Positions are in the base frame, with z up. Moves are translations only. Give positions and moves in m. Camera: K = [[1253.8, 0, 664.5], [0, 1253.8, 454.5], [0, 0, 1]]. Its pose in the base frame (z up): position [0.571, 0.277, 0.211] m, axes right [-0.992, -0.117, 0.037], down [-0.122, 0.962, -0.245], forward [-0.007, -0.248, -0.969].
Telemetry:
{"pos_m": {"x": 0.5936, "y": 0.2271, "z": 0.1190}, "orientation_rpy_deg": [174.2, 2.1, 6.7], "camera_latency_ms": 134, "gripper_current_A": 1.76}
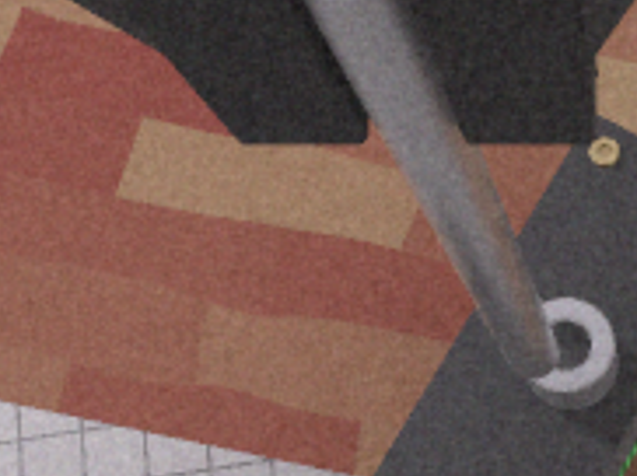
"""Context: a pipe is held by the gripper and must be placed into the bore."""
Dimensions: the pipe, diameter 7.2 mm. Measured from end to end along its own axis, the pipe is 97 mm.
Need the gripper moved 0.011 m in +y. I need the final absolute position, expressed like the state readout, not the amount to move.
{"x": 0.5936, "y": 0.2381, "z": 0.1190}

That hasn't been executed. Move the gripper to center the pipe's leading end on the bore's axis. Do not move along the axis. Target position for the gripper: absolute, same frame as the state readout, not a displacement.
{"x": 0.5906, "y": 0.2221, "z": 0.1194}

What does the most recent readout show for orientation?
[174.2, 2.1, 6.7]
